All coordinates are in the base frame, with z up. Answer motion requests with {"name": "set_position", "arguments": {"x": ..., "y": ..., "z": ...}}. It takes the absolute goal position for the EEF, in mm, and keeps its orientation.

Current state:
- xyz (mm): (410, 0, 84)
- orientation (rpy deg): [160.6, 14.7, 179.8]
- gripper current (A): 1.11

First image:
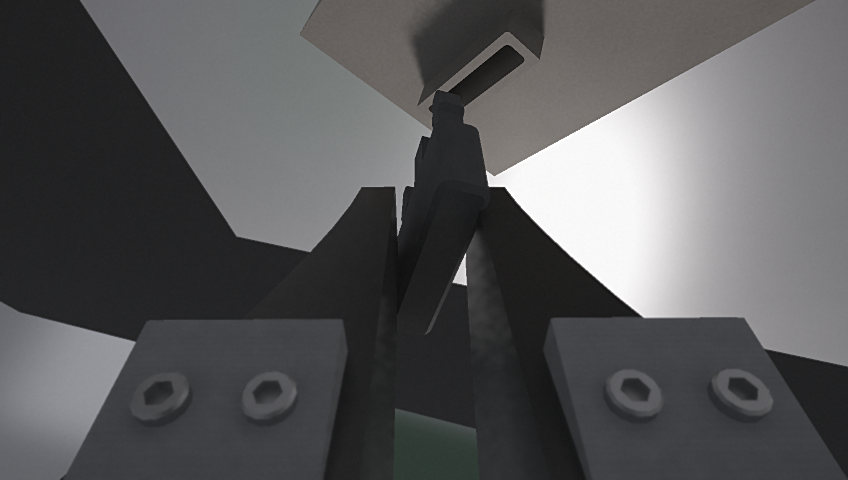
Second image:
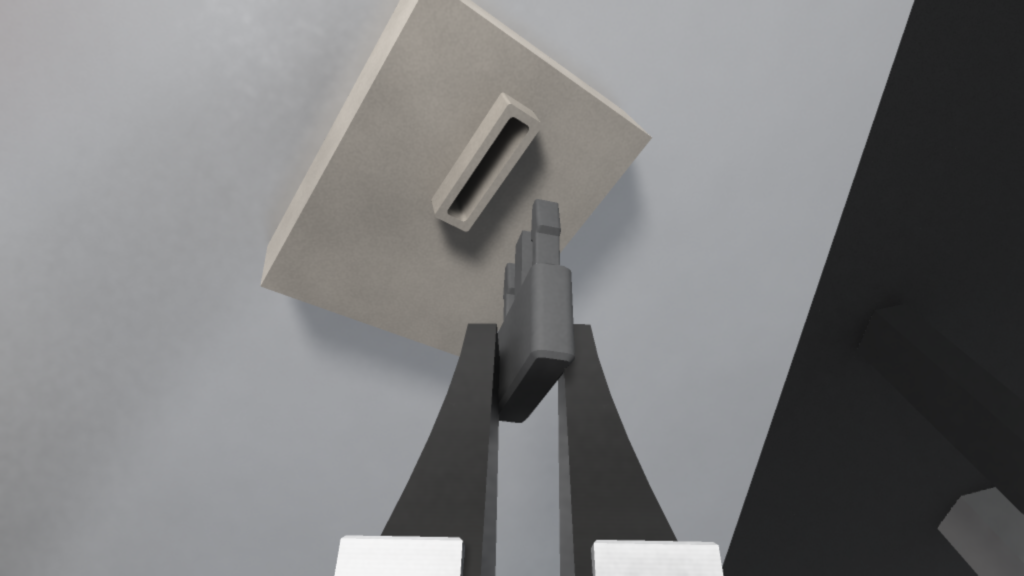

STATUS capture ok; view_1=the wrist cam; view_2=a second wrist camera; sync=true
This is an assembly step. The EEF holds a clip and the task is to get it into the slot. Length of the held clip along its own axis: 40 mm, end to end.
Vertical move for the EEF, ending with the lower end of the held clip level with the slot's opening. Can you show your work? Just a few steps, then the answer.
Now at (410, 0, 84)
Move by (0, 0, -28)
x: 410 + 0 = 410
y: 0 + 0 = 0
z: 84 - 28 = 56
So: {"name": "set_position", "arguments": {"x": 410, "y": 0, "z": 56}}
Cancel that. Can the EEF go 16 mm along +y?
{"name": "set_position", "arguments": {"x": 410, "y": 16, "z": 84}}
